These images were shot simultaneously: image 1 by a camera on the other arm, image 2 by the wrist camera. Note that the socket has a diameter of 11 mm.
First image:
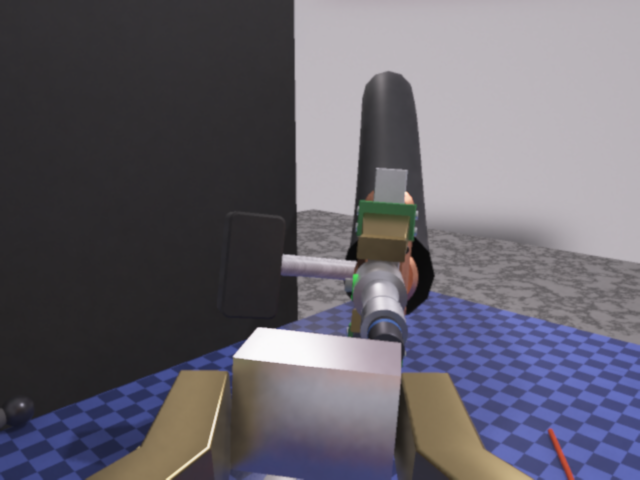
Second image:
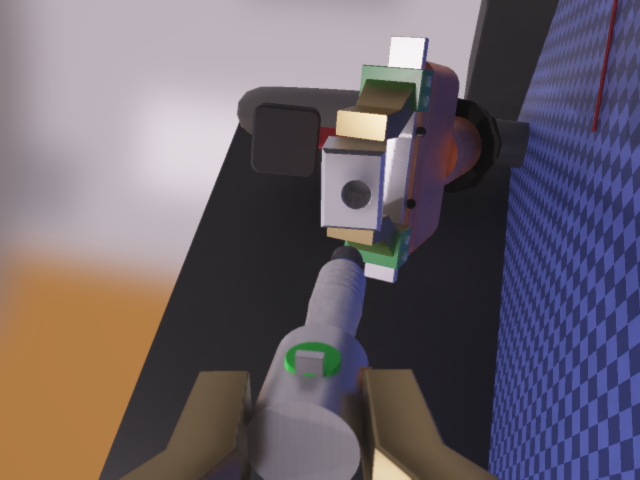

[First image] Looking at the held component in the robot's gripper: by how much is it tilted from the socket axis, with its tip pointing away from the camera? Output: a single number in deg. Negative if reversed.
-1
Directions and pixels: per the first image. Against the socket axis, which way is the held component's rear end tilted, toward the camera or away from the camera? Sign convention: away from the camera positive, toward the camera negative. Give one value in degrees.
1
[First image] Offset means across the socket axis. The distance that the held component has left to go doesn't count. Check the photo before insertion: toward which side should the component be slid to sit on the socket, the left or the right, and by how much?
The left, 11.9 mm
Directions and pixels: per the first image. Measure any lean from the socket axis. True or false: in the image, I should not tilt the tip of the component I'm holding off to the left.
False
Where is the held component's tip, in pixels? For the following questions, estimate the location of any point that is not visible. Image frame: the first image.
(386, 351)
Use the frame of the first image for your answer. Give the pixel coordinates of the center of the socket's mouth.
(329, 390)
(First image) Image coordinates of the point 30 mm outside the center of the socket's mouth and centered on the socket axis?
(343, 344)
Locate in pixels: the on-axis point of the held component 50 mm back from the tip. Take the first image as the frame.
(380, 303)
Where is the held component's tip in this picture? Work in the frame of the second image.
(347, 259)
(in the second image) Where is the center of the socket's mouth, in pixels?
(356, 194)
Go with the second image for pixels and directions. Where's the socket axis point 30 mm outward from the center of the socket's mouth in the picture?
(347, 227)
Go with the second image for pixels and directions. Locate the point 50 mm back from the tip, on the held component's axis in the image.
(327, 341)
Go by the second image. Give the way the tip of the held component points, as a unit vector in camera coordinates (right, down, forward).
[0.13, -0.37, 0.92]
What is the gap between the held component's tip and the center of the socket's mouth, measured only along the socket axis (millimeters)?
29.2 mm
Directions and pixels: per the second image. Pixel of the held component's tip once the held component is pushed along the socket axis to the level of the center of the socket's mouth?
(355, 224)
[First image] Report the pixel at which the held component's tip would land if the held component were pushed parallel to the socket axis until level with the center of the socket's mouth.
(383, 397)
